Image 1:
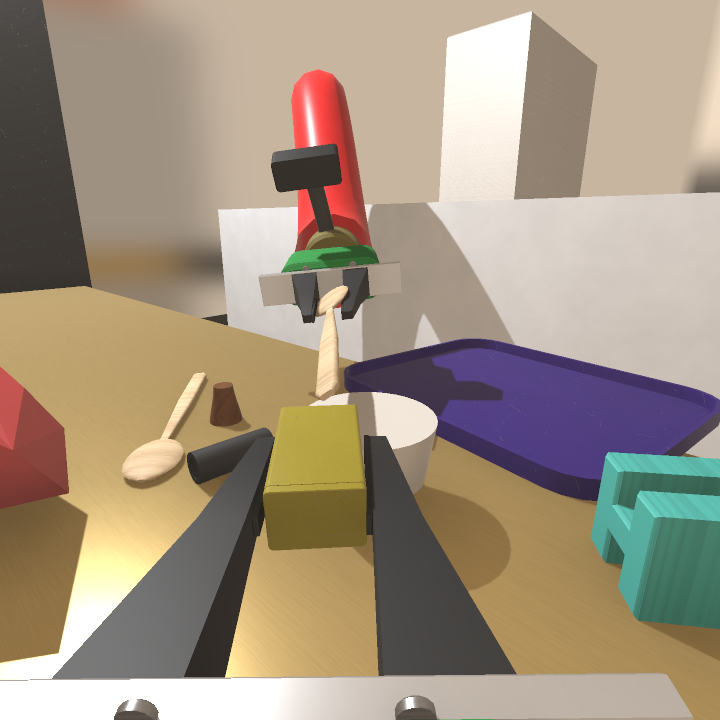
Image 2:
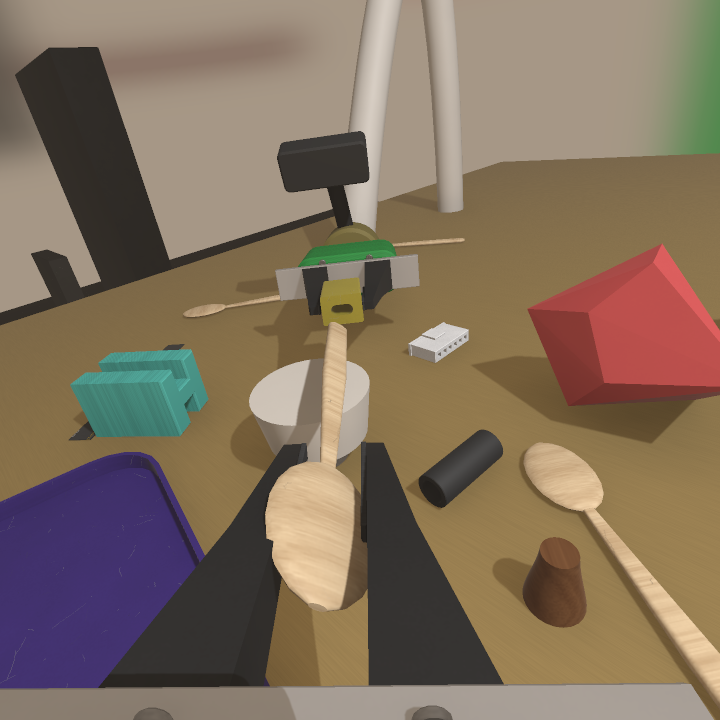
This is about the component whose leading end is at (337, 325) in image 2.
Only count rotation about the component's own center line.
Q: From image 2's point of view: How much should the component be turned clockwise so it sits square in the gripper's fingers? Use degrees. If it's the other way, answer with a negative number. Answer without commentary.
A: -30.7
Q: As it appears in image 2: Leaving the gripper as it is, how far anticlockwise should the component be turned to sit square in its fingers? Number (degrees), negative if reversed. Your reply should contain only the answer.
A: 30.7
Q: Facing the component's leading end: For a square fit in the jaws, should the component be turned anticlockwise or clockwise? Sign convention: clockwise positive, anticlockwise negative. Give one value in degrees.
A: 30.7
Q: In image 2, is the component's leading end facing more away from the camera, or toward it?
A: Away
